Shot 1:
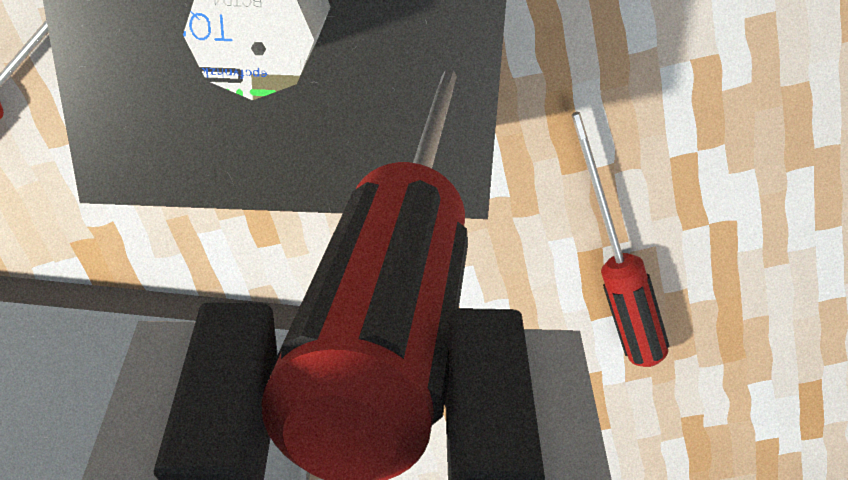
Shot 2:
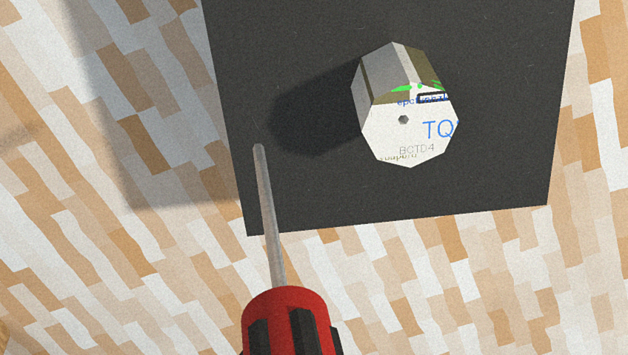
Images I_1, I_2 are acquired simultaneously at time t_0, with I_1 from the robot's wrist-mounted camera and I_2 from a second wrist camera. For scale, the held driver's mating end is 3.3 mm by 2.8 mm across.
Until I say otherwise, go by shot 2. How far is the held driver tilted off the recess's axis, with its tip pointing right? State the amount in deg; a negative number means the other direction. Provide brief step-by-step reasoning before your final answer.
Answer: Tip at (258, 147)
50 mm back along its center line: (275, 257)
If it were straight, that would be at (251, 260)
The difference has a component of 23.5 px right
At about 4.54 px/mm, that's 23.5 / 4.54 = 5.2 mm
Its back end leans asin(5.2 / 50) = 6° that way, so its tip points left
So: -6
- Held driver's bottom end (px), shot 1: (449, 75)
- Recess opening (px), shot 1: (258, 48)
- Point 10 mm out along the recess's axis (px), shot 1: (249, 61)
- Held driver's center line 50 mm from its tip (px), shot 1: (422, 165)
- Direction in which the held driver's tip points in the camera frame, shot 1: [0.12, -0.47, 0.87]
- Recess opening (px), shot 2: (403, 119)
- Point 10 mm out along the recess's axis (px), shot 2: (409, 135)
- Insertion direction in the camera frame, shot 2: [-0.05, -0.54, 0.84]
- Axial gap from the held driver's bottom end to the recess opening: 10.0 mm
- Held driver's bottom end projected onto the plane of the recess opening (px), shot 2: (259, 131)
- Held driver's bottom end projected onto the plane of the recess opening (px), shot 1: (448, 62)
